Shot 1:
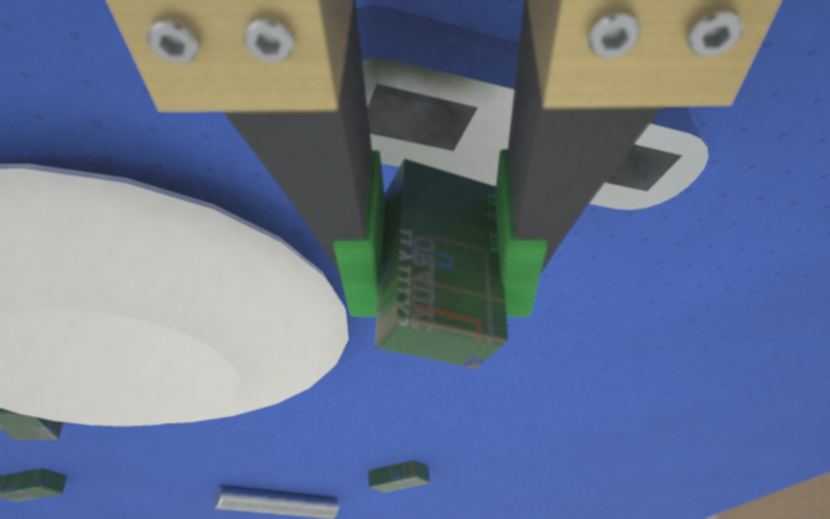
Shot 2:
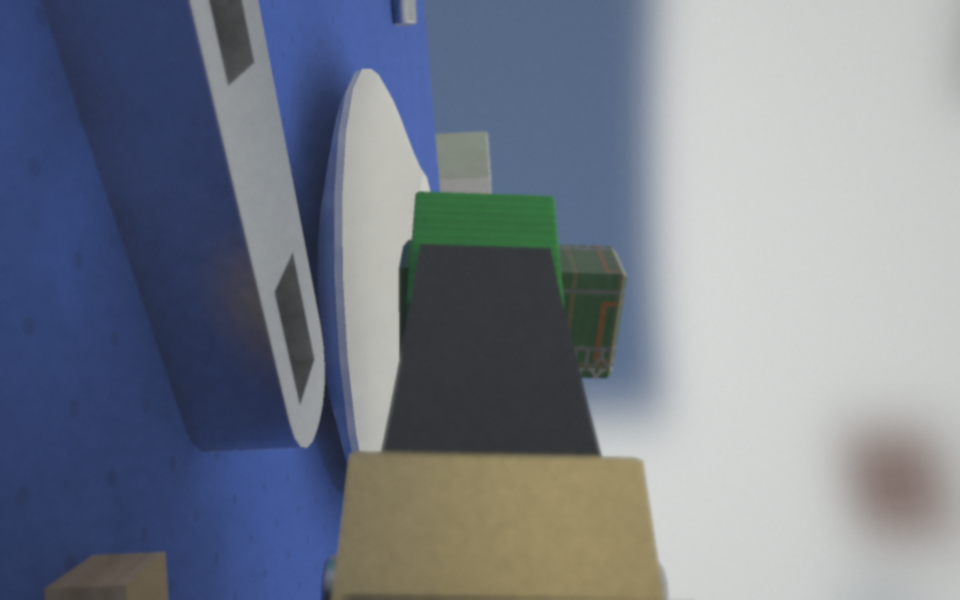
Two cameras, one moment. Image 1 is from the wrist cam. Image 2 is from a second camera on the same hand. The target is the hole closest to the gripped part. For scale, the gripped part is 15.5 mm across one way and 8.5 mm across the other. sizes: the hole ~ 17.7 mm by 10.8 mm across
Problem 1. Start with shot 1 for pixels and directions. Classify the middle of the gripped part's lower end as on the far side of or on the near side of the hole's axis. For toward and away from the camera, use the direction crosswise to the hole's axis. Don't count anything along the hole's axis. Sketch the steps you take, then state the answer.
Shot 1: leading end at x=440, y=186, hole at x=417, y=119
Shot 2: leading end at x=401, y=306, hole at x=296, y=328
Let g be the gap along the axis, d the offset away from shot 1's camera, and s the offset to the right in shot 1
s ≈ 2.5 mm
In shot 1 it looks 10.6 mm out along the axis: 0.69 g + 0.73 d - 0.01 s = 10.6
In shot 2 it looks 13.5 mm out along the axis: 0.97 g + 0.14 d - 0.22 s = 13.5
Solving: g = 14.3 mm, d = 1.0 mm
Answer: far side
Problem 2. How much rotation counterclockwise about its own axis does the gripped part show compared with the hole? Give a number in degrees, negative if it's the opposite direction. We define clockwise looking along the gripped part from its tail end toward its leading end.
-3
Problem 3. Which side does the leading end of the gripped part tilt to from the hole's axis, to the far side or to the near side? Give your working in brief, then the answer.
Leading end at x=440, y=186
20 mm back along its center line: x=440, y=293
If it were straight, that would be at x=452, y=296
The difference has a component of 2.8 px to the near side
At about 3.66 px/mm, that's 2.8 / 3.66 = 0.8 mm
Its tail end leans asin(0.8 / 20) = 2° that way, so its leading end points to the far side
Answer: far side
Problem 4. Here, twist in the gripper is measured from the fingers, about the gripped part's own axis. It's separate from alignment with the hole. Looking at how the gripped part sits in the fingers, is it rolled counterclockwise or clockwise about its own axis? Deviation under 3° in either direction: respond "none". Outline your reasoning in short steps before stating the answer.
Across its leading end, its midline runs from x=398, y=174 to x=480, y=198
Square in the fingers, that would run from x=395, y=187 to x=485, y=186
So it's rolled about 24° clockwise
Answer: clockwise
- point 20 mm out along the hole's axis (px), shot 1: x=426, y=212
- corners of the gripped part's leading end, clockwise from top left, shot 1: x=407, y=159, x=490, y=184, x=470, y=211, x=390, y=188
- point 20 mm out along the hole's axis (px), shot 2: x=445, y=321
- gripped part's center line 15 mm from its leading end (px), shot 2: x=514, y=309
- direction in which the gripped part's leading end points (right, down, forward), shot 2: [-1.00, -0.03, -0.04]
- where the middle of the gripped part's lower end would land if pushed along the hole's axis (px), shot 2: x=292, y=311
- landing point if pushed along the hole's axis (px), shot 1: x=433, y=122
